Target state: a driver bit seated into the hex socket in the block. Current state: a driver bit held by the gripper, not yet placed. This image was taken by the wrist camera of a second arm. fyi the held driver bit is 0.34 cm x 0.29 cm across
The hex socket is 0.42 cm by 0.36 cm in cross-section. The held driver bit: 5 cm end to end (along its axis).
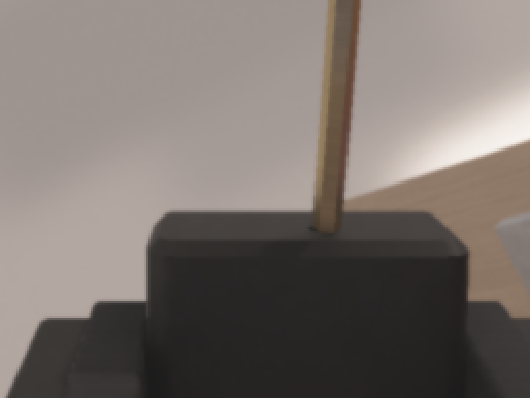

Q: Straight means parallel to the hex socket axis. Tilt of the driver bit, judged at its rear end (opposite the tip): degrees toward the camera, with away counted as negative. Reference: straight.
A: 11°
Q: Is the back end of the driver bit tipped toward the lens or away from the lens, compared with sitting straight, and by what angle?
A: Toward the lens, 11°
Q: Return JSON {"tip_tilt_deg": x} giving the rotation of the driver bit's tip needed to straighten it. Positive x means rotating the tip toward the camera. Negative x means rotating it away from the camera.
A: {"tip_tilt_deg": 11}
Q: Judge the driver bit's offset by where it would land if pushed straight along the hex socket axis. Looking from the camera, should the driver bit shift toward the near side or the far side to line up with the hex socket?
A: Far side
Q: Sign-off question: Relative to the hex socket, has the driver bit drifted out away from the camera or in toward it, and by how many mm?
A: In toward the camera, 2 mm
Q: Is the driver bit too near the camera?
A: Yes
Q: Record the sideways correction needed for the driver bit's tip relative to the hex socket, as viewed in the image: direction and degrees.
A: Right, 3°
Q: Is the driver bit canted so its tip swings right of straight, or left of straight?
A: Left
